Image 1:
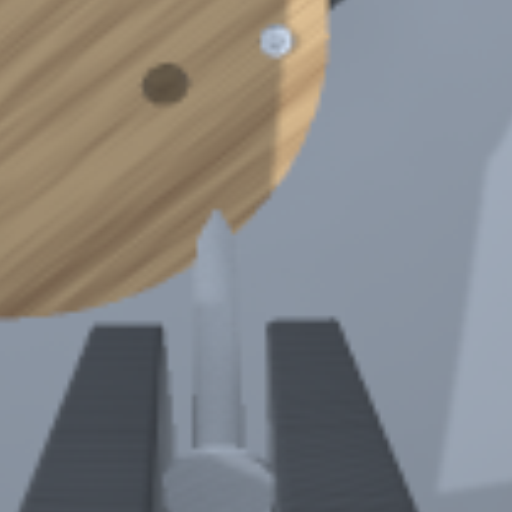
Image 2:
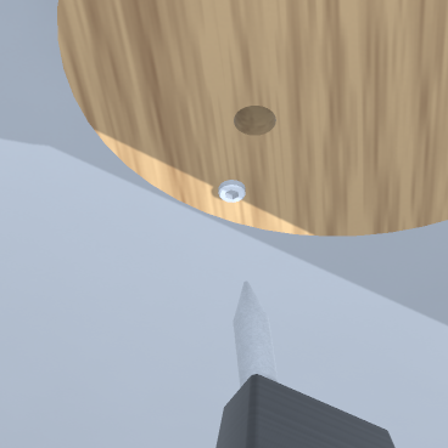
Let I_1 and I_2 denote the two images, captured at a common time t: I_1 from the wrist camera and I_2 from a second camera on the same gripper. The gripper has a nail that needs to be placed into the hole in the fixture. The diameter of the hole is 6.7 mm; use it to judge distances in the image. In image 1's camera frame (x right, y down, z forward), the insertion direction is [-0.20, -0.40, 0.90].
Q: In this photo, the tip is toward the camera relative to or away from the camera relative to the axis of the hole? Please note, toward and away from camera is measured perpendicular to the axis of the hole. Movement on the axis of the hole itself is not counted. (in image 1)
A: Away

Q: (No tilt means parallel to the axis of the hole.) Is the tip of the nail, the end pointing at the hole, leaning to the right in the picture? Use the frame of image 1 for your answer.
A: Yes
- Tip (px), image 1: [216, 210]
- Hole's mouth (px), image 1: [165, 84]
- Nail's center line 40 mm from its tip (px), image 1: [218, 459]
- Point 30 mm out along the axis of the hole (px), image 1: [202, 203]
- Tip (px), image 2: [246, 283]
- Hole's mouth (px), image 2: [254, 120]
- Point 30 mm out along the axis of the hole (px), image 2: [257, 274]
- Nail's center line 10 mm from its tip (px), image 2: [253, 337]
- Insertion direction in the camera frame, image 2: [-0.04, -0.70, 0.71]
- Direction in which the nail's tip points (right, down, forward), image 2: [-0.13, -0.58, 0.81]
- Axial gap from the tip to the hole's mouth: 30.7 mm
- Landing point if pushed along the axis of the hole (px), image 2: [245, 124]
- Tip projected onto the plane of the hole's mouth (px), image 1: [176, 88]

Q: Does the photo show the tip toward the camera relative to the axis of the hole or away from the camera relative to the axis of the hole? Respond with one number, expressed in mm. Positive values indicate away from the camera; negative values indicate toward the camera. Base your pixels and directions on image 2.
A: 0.8

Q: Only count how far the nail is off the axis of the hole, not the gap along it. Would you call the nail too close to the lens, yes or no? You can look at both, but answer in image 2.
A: No
